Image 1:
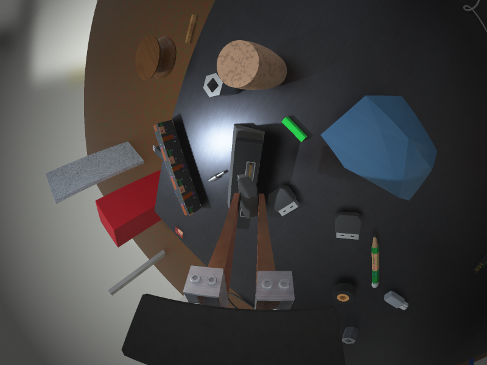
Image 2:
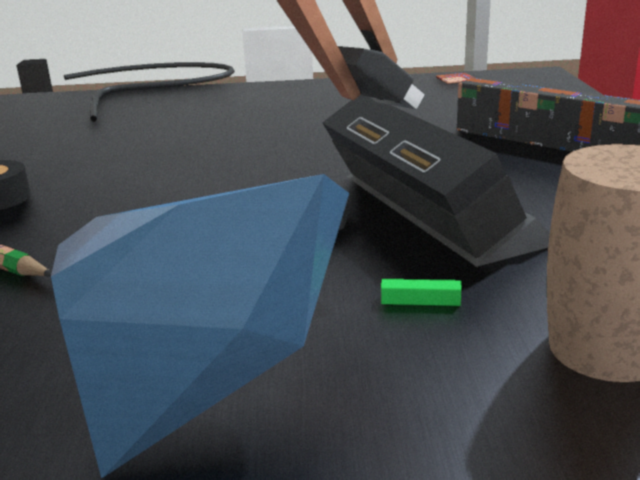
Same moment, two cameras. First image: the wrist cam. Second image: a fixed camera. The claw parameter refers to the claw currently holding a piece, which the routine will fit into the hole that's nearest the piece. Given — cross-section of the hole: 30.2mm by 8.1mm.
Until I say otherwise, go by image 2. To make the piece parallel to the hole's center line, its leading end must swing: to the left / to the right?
Left

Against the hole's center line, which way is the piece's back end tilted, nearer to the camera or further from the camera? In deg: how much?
Nearer, 9°

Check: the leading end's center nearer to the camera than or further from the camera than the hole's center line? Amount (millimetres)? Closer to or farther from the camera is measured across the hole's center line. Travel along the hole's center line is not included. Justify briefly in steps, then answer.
Image 2: leading end at (399, 98), hole at (414, 155)
Image 1: leading end at (241, 187), hole at (249, 174)
Let g be the gap along the axis, d the offset away from image 2's camera, and s the offset to the right in image 2
s ≈ 5.9 mm
In image 2 it looks 25.0 mm out along the axis: 0.85 g + 0.52 d - 0.01 s = 25.0
In image 1 it looks 13.1 mm out along the axis: 0.47 g + 0.82 d - 0.32 s = 13.1
Solving: g = 28.2 mm, d = 2.1 mm
=> Further, 2.1 mm

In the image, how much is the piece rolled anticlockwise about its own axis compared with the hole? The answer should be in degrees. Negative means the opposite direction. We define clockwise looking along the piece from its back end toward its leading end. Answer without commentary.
9

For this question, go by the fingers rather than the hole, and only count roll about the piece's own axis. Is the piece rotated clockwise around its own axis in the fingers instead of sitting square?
No
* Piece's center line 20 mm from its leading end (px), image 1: (248, 198)
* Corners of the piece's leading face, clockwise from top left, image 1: (237, 175), (244, 173), (246, 198), (239, 199)
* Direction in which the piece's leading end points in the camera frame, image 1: [-0.30, -0.48, 0.82]
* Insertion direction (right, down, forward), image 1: [0.07, -0.50, 0.86]
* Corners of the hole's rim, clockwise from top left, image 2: (391, 151), (404, 141), (439, 159), (425, 171)
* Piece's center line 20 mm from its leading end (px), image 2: (368, 73)
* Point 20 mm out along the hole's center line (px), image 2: (396, 121)
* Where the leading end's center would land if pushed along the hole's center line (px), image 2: (424, 147)
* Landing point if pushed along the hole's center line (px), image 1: (243, 174)
